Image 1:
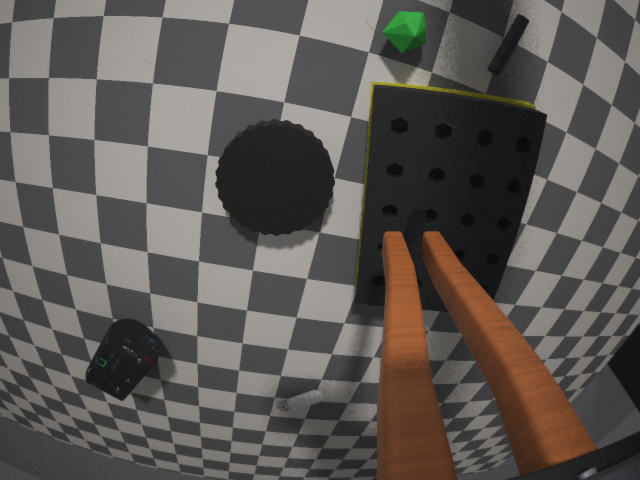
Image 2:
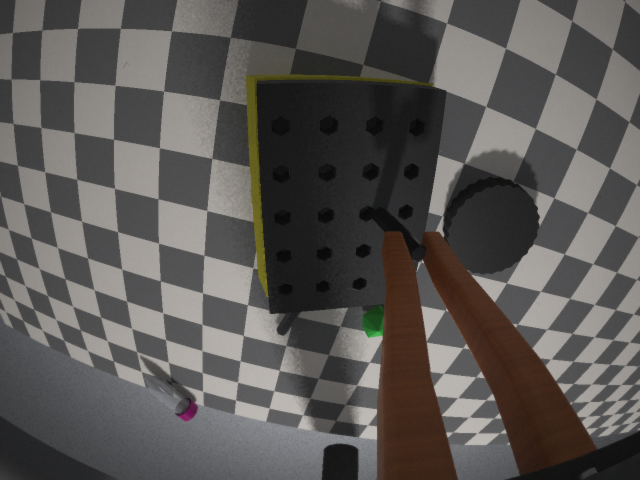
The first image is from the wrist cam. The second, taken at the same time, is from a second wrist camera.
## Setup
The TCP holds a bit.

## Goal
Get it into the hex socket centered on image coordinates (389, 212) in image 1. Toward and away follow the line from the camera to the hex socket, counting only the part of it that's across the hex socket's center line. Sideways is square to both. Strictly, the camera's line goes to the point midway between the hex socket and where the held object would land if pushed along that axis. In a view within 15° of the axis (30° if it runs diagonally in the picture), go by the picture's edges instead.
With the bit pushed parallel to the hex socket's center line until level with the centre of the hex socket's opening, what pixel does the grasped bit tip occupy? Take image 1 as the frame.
(418,215)
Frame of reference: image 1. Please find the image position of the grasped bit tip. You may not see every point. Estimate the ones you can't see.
(418,215)
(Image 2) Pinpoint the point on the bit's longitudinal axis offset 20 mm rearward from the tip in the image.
(398,233)
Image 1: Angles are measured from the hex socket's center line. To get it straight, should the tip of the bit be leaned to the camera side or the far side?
Lean it 3° to the camera side.
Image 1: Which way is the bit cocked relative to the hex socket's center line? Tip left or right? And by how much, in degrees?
9° right
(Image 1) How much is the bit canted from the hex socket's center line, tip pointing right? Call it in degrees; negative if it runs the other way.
9
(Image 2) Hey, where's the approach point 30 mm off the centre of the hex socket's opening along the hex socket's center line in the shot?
(430,243)
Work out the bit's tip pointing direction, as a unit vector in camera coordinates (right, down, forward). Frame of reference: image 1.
[0.31, -0.48, 0.82]
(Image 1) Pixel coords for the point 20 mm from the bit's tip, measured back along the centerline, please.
(415,234)
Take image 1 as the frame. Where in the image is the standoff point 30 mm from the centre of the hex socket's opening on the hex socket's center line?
(391,243)
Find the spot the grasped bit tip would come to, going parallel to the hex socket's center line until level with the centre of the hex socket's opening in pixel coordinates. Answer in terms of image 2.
(378,213)
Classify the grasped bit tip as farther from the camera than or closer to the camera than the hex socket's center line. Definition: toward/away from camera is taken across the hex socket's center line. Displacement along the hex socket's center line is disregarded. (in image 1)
Farther
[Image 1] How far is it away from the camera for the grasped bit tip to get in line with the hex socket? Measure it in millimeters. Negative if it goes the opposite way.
-4
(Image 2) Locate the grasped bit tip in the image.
(379,214)
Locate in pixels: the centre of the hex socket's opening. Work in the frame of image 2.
(405,212)
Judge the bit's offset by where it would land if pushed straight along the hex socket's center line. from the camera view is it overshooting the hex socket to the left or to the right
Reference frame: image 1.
to the right
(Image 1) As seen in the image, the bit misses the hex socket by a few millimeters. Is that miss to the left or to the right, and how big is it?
To the right, 14 mm
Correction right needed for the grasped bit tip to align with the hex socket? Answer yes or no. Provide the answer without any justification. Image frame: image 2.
Yes
